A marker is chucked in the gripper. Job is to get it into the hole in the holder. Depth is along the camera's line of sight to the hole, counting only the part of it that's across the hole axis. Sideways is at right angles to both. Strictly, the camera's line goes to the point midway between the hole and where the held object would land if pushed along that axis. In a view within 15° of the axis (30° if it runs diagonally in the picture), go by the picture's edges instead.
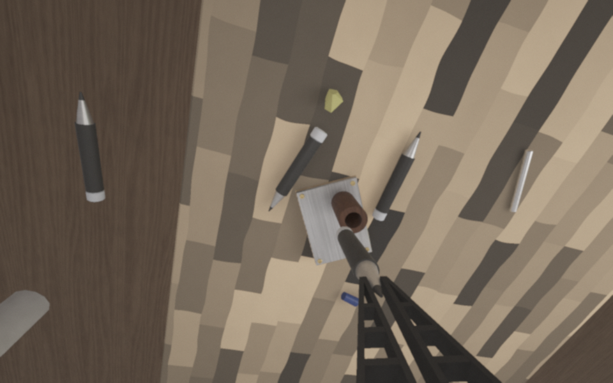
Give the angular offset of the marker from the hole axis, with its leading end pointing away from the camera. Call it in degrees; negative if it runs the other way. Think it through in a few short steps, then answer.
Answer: If it were straight, the marker would be seen about 27° from end-on
It's seen about 18° from end-on
Its back end leans 27 - 18 = 9° nearer to the camera, so its leading end points further from the camera
Final answer: 9

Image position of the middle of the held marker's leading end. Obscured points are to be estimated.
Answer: (344, 234)

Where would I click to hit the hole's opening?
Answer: (353, 220)

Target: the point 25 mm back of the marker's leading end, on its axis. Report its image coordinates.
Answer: (349, 243)

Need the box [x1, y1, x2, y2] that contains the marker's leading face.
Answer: [337, 227, 351, 241]

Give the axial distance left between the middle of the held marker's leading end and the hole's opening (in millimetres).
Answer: 12.9

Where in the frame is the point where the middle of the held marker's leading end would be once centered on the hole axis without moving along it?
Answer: (356, 225)

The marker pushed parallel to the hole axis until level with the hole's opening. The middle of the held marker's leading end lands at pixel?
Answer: (341, 228)
